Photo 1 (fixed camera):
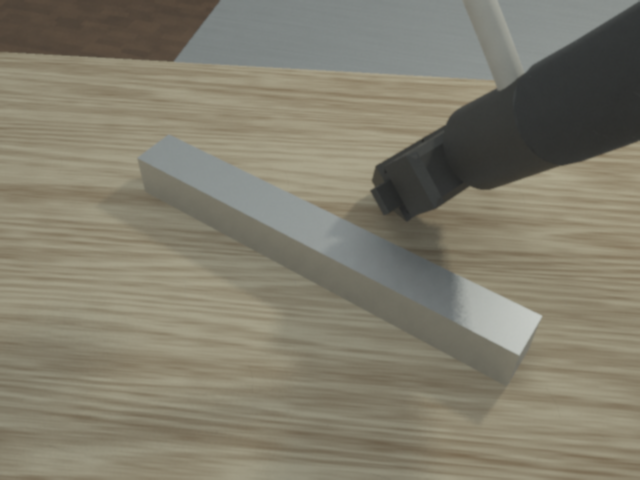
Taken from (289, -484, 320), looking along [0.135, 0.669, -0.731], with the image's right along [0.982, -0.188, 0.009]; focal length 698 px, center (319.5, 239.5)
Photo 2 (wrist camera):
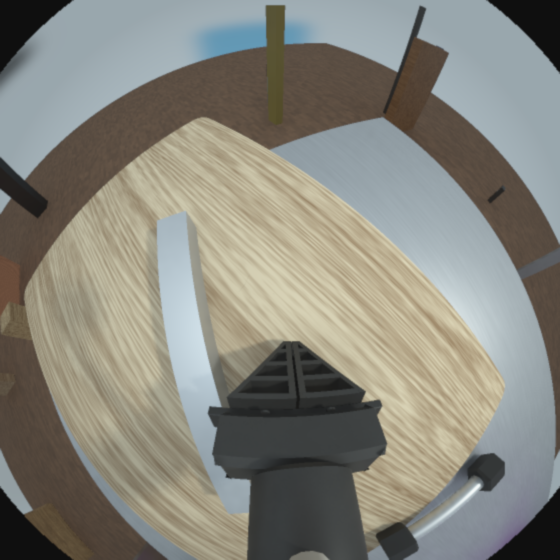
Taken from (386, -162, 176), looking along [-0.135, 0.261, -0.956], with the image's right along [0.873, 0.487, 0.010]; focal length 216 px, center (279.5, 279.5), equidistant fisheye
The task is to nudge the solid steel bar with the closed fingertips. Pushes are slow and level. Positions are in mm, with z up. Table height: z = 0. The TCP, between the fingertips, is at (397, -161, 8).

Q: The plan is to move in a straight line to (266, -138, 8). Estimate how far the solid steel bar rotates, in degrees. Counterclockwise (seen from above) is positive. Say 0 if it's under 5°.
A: 17

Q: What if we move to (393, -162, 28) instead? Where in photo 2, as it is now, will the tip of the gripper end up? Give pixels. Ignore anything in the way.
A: (287, 349)
